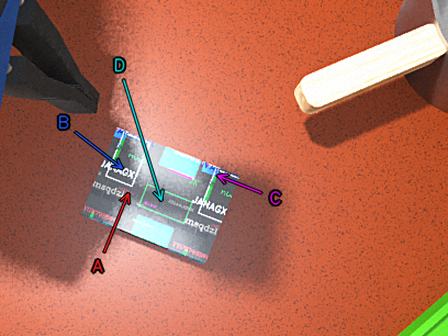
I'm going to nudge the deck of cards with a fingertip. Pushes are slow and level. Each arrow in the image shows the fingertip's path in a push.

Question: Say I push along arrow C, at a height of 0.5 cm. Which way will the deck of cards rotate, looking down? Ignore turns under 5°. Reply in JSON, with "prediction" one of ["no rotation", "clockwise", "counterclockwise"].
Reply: {"prediction": "counterclockwise"}
